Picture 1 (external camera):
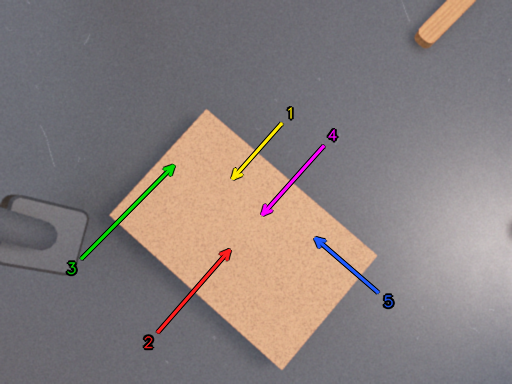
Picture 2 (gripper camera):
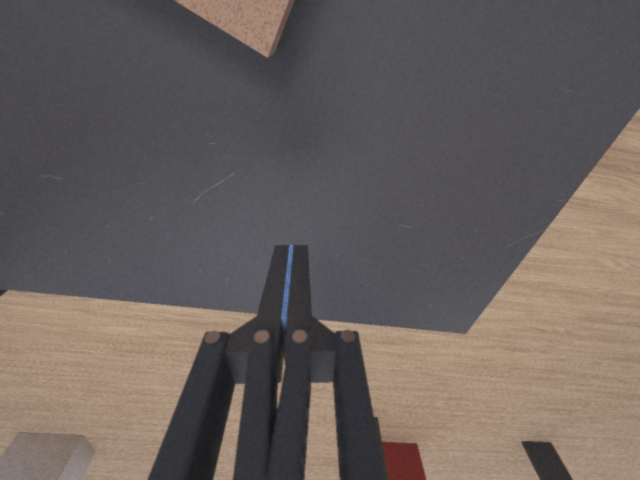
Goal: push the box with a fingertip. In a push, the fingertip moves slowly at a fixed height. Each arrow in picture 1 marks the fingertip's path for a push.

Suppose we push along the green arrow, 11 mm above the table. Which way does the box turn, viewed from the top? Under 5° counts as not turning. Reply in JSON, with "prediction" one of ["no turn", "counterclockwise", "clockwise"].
{"prediction": "clockwise"}
